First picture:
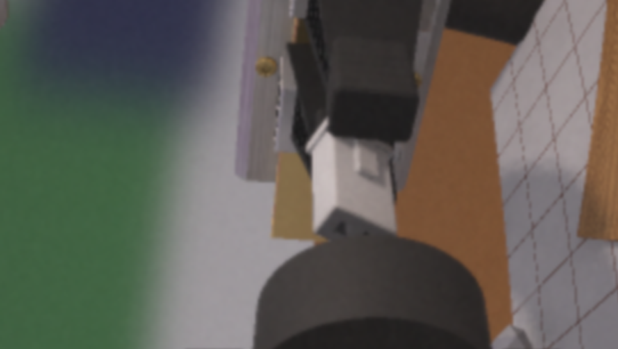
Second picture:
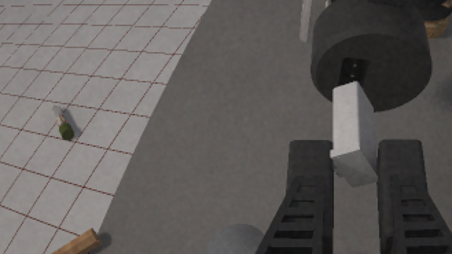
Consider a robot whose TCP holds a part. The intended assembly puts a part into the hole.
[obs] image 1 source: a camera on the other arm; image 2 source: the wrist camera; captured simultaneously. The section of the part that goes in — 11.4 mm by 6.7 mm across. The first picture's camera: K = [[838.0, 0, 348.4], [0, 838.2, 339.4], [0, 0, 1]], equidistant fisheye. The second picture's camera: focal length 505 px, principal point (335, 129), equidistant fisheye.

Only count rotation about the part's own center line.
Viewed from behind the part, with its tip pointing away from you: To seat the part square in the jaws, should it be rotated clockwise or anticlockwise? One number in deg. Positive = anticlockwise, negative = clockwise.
-24
